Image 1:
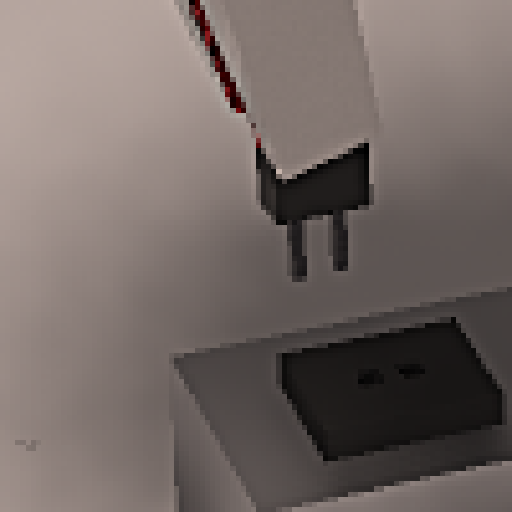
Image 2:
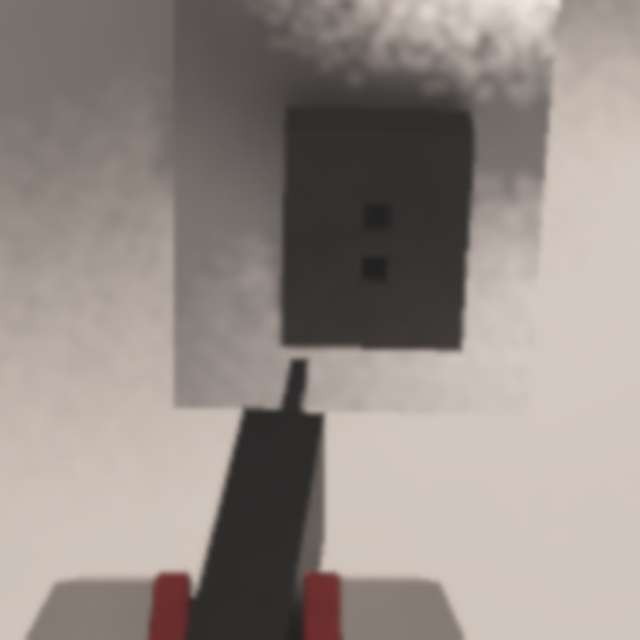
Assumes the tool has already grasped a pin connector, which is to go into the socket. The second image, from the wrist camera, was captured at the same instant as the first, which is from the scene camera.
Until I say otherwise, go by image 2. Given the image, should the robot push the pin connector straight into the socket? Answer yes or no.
No. Swing the pin connector's rear end 7° right, pivoting on its tip. Move the pin connector 6 mm right and 6 mm closer to the camera. Then guide it straight in.
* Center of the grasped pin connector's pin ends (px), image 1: (319, 272)
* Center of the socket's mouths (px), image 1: (390, 373)
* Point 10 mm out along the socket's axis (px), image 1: (389, 301)
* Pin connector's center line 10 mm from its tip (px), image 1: (314, 194)
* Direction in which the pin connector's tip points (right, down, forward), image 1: [0.00, 0.90, 0.44]
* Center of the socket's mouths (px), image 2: (375, 244)
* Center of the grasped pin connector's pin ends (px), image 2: (300, 393)
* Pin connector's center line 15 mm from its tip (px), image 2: (271, 538)
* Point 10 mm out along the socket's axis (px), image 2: (380, 316)
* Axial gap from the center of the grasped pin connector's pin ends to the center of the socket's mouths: 11 mm
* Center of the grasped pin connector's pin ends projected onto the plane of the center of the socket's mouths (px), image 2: (302, 304)
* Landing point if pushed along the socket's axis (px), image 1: (321, 355)
